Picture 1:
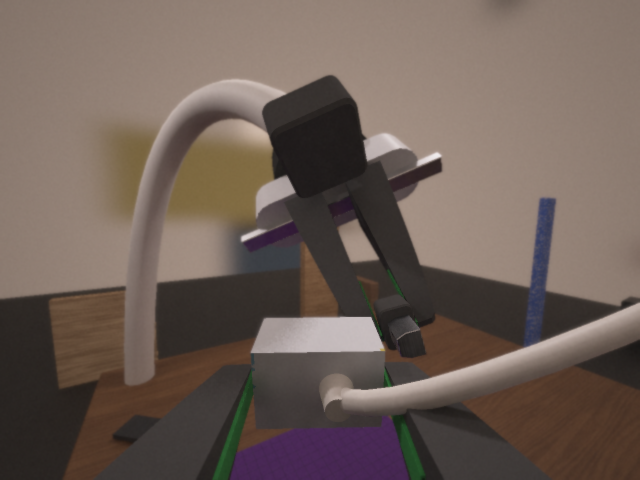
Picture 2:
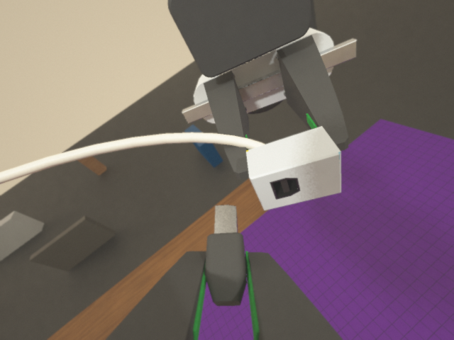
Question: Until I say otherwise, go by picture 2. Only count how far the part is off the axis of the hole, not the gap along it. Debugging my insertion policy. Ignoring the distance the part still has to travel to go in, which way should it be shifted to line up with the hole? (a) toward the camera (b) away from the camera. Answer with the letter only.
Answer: a
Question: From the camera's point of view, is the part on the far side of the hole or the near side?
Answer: The far side
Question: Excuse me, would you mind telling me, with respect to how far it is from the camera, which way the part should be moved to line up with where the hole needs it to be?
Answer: Nearer the camera
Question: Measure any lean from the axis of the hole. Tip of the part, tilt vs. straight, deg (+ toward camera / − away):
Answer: 6°
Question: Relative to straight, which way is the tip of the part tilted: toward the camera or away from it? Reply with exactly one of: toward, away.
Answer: toward
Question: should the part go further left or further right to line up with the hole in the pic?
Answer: further right
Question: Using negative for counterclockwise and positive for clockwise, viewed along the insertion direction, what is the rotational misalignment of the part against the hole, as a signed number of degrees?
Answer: +16°
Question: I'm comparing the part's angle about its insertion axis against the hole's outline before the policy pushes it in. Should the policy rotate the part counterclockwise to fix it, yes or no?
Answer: Yes.
